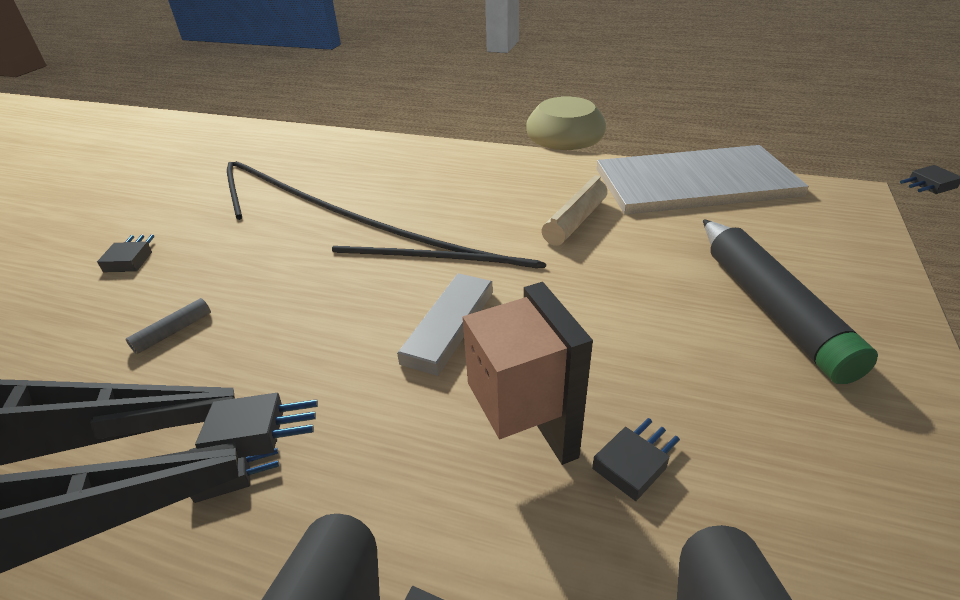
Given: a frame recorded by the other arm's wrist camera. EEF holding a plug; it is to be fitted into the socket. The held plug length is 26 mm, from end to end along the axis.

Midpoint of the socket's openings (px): (479, 360)
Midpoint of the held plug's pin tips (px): (315, 415)
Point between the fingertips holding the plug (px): (235, 428)
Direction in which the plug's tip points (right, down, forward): [0.98, -0.13, 0.11]
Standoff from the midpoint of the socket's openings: 44.8 mm
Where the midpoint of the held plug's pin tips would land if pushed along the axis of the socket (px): (479, 360)
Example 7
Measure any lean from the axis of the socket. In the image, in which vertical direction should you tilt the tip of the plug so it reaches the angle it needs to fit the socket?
Up
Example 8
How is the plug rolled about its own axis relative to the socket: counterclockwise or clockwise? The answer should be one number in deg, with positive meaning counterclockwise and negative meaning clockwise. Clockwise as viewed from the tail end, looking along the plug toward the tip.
+12
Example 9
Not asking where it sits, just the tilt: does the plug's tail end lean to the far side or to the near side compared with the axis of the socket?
Far side
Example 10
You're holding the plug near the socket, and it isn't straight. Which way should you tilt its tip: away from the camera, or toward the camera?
away
